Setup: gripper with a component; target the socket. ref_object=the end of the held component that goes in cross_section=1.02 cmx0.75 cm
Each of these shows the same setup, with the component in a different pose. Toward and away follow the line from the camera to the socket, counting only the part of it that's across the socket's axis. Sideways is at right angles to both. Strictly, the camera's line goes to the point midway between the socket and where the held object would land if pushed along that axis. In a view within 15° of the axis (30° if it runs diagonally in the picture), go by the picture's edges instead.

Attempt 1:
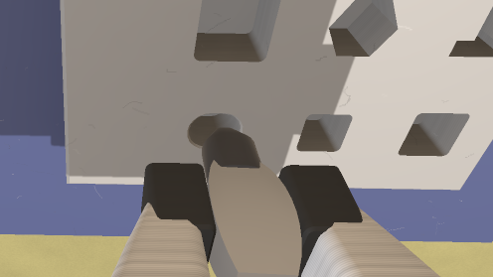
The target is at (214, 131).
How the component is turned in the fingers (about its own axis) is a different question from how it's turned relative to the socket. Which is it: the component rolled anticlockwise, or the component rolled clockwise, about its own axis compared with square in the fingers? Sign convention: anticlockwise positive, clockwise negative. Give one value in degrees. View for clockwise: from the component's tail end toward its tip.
-0.1

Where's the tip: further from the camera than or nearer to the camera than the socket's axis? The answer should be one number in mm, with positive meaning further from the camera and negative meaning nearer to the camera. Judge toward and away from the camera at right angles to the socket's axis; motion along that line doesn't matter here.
-7.3
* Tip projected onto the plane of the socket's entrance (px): (215, 103)

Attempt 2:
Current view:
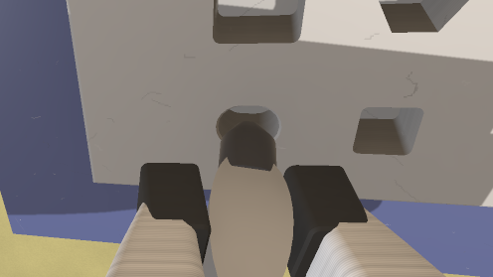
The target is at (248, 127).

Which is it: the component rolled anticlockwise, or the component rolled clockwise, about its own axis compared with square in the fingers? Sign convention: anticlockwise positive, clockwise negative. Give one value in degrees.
0.4

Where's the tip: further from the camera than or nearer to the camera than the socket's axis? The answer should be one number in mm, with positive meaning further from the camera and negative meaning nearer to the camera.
0.0
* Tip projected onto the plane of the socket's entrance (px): (248, 127)

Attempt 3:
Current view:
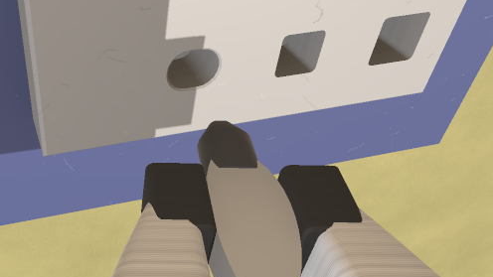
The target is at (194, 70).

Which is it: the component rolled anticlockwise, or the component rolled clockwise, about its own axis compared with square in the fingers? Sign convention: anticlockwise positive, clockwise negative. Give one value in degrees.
0.0

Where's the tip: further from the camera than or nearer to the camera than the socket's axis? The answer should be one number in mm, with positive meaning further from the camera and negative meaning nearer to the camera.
3.4
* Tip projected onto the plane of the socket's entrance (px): (191, 88)

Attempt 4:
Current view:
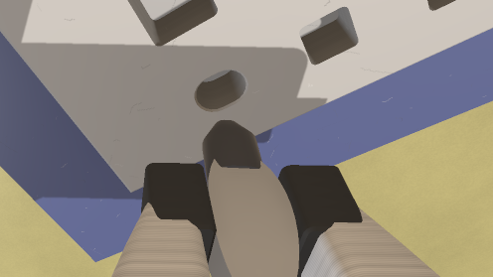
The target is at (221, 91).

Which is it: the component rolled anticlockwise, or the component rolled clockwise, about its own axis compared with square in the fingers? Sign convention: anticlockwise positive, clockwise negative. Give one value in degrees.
0.0

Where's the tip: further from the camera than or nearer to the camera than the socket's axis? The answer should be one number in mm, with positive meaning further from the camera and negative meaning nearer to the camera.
-4.8
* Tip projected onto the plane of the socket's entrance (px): (211, 75)

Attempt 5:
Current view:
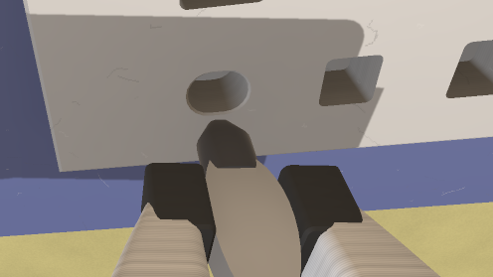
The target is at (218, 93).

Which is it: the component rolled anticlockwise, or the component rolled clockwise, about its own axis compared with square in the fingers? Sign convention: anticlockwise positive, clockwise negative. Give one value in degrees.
2.4

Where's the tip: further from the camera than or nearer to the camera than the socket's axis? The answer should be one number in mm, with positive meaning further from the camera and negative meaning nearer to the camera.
5.5
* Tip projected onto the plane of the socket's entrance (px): (216, 118)

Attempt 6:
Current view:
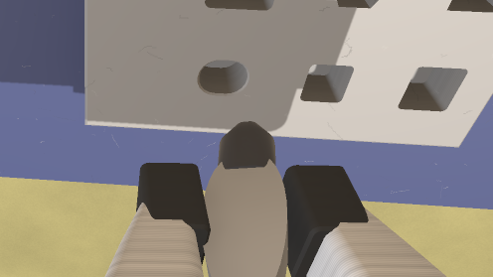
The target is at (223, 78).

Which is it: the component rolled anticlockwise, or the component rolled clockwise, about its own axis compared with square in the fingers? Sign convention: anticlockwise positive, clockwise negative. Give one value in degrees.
15.4

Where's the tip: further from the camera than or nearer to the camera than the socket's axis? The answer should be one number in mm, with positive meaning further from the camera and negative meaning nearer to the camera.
-4.8
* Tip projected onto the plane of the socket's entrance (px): (232, 58)

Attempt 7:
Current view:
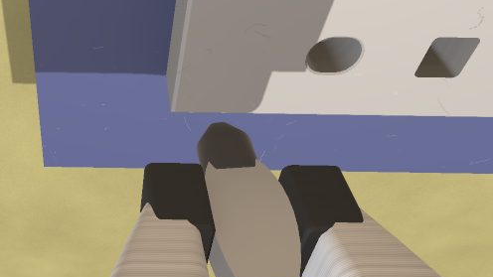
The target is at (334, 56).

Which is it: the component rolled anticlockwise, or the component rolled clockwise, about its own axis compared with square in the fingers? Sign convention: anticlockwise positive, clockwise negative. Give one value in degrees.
5.7
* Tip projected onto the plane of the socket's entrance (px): (205, 67)
